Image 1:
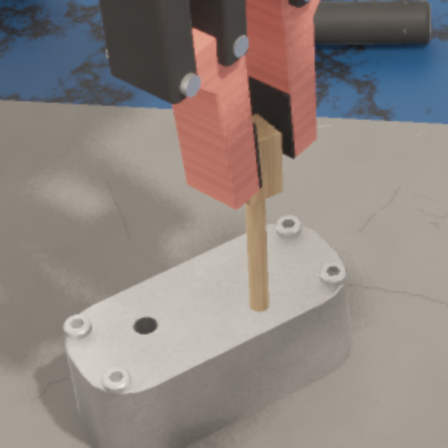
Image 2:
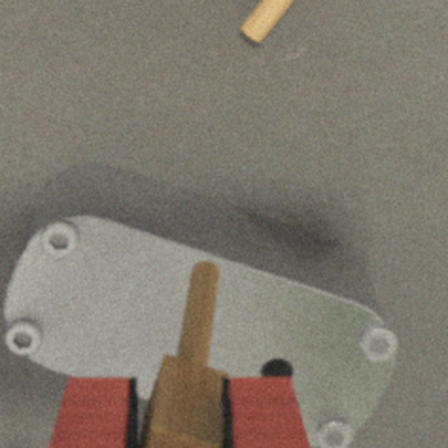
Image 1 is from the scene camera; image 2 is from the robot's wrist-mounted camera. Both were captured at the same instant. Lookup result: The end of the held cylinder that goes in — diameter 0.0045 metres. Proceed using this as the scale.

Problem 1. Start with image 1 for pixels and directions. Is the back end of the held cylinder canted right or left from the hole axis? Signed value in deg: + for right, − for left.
4

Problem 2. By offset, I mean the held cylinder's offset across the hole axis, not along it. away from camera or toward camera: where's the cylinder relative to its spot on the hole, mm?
toward camera, 9 mm

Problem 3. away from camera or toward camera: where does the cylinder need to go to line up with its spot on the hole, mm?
away from camera, 9 mm

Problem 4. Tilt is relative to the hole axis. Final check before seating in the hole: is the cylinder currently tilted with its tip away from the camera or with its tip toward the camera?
It is tilted with its tip 4° toward the camera.

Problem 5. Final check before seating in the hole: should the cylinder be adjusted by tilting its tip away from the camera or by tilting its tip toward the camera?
It should be adjusted by tilting its tip 4° away from the camera.
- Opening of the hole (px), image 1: (145, 324)
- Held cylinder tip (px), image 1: (259, 305)
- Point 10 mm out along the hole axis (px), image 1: (140, 294)
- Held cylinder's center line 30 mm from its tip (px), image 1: (255, 200)
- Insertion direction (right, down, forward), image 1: [0.13, 0.84, 0.53]
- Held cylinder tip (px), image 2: (205, 273)
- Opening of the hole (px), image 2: (277, 373)
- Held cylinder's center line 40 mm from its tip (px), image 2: (182, 419)
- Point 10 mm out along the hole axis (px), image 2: (282, 406)
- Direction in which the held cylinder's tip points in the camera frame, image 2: [0.09, -0.31, 0.95]
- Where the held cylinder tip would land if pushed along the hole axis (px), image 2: (204, 245)
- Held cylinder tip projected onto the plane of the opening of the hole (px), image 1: (263, 335)

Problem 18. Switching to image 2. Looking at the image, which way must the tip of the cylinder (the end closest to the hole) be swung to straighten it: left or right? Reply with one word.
left
